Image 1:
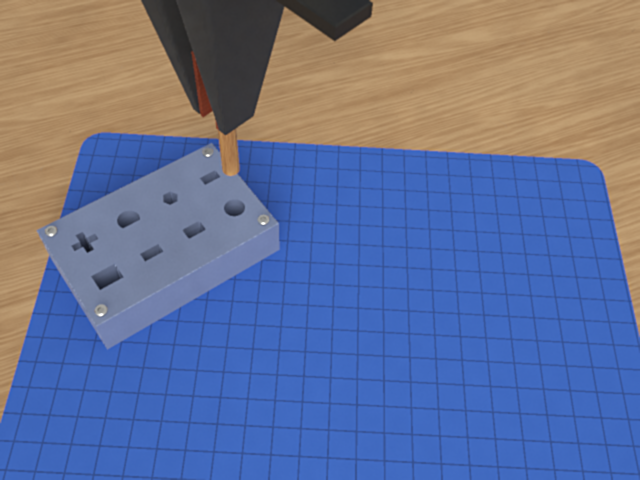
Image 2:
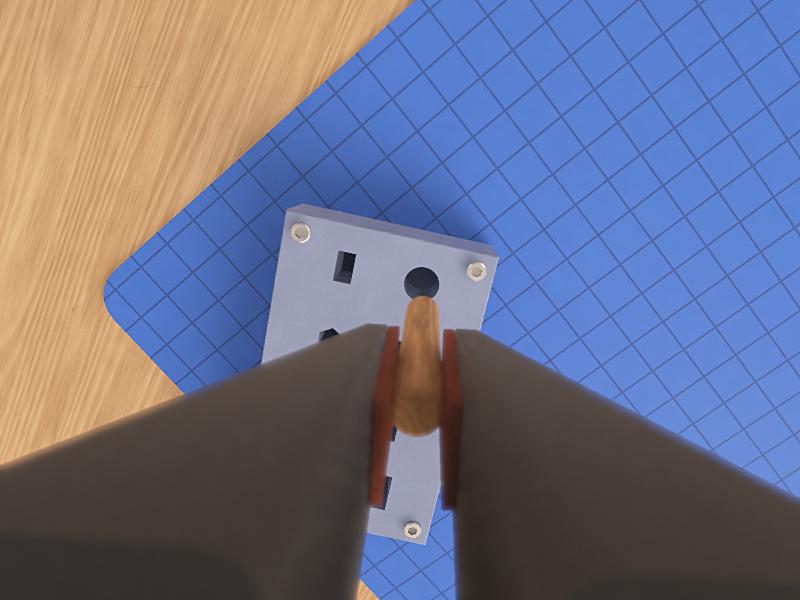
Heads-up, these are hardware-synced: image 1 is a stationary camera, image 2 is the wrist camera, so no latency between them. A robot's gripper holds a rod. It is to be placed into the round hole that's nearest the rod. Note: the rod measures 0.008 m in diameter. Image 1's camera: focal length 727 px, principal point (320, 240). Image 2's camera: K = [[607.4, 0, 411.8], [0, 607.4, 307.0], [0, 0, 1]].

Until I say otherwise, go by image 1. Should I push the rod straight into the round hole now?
Yes. It's lined up and straight, so guide it straight in.
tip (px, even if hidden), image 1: (231, 170)
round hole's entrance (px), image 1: (234, 207)
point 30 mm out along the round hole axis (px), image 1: (230, 169)
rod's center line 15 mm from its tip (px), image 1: (228, 148)
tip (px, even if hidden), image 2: (422, 311)
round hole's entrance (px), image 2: (421, 284)
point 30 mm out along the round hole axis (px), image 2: (419, 309)
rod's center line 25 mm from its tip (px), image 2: (420, 341)
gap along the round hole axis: 31 mm
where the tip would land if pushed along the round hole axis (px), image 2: (423, 285)
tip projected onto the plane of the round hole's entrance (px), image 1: (235, 209)

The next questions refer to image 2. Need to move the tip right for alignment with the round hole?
no

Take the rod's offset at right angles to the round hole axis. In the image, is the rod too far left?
No
